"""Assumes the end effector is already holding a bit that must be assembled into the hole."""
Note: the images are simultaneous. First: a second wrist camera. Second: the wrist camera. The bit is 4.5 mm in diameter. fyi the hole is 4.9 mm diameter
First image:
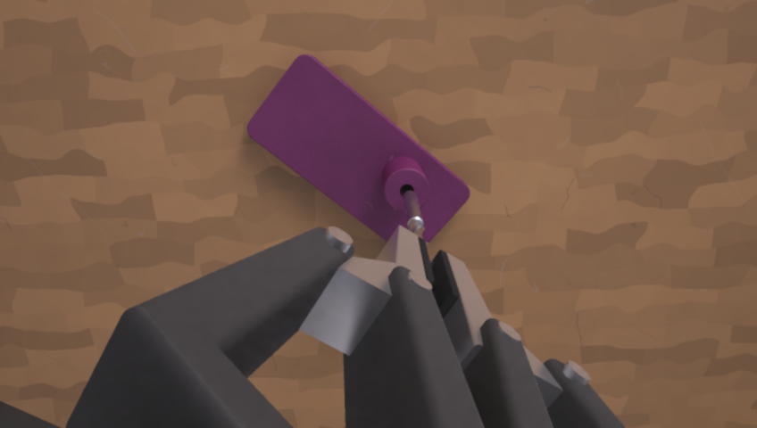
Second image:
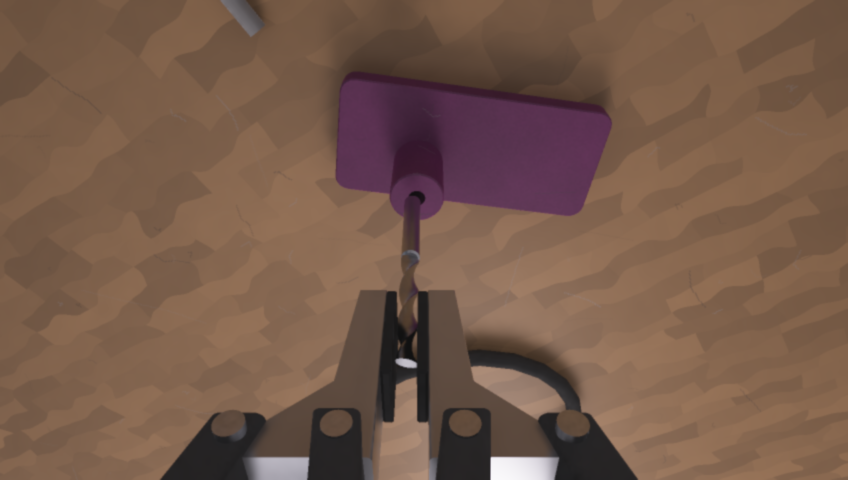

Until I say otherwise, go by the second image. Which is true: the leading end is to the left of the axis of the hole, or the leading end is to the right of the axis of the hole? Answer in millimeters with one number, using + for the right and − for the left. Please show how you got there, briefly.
Leading end at [412, 202], hole at [416, 198]
Gap along the axis ≈ 3.0 mm
Pushed straight in, it lands at [412, 196]
Its miss has a component of 4.2 px to the left
Scale that way ≈ 3.51 px/mm
Offset = 4.2 / 3.51 = 1.2 mm
Answer: -1.2

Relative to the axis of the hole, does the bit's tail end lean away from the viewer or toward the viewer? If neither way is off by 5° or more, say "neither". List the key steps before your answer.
If it were straight, the bit would be seen about 31° from end-on
It's seen about 29° from end-on
Its tail end leans 31 - 29 = 2° toward the viewer, so its leading end points away from the viewer
Answer: neither

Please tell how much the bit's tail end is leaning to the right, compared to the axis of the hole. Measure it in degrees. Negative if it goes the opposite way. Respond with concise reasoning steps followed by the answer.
Leading end at [412, 202]
50 mm back along its center line: [408, 322]
If it were straight, that would be at [405, 328]
The difference has a component of 2.4 px to the right
At about 4.89 px/mm, that's 2.4 / 4.89 = 0.5 mm
Its tail end leans asin(0.5 / 50) = 1° that way, so its leading end points to the left
Answer: 1
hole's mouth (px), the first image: [406, 191]
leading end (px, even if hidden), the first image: [409, 196]
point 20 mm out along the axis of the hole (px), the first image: [412, 208]
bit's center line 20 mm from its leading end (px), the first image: [413, 216]
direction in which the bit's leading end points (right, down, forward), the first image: [0.00, -0.32, 0.95]
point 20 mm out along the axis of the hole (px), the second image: [415, 238]
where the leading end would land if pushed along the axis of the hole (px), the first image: [408, 194]
